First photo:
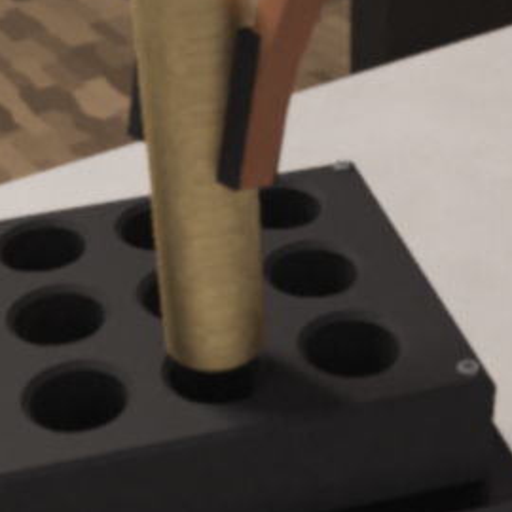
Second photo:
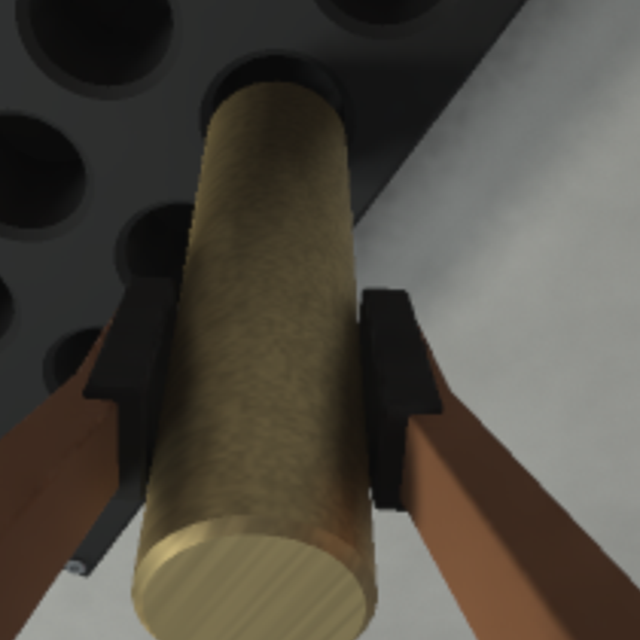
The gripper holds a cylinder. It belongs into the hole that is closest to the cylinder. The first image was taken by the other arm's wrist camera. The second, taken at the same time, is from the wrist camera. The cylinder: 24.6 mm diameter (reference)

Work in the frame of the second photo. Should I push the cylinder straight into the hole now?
Yes. It's lined up and straight, so guide it straight in.
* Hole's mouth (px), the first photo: [217, 368]
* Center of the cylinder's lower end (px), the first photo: [215, 343]
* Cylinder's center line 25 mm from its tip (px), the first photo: [209, 260]
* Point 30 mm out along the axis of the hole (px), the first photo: [210, 270]
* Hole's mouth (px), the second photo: [277, 123]
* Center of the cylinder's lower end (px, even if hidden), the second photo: [276, 143]
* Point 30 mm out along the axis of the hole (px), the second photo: [273, 207]
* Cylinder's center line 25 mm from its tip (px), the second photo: [273, 217]
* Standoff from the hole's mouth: 7.9 mm
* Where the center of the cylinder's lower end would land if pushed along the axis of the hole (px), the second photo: [277, 123]
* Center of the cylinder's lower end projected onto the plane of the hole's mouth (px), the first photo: [217, 368]
